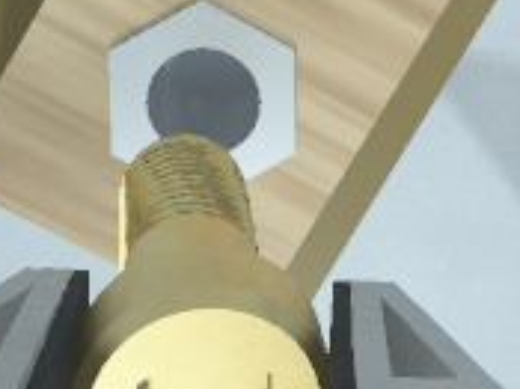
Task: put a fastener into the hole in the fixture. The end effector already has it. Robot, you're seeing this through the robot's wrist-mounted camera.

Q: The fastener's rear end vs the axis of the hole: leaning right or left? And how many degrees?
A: right, 7°

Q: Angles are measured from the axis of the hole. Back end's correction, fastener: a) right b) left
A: b

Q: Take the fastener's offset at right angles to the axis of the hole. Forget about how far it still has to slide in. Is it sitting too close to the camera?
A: No

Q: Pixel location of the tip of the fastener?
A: [183, 189]

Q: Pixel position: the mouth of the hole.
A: [203, 102]

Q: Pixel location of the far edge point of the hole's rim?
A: [189, 154]

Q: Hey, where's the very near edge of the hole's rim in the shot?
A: [217, 49]

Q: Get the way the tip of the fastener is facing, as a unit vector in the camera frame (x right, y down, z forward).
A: [-0.23, -0.28, 0.93]

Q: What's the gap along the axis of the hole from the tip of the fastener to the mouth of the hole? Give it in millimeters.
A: 23.6 mm

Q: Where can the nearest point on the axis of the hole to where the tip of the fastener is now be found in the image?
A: [183, 178]

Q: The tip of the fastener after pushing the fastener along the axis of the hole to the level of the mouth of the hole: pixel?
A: [203, 112]
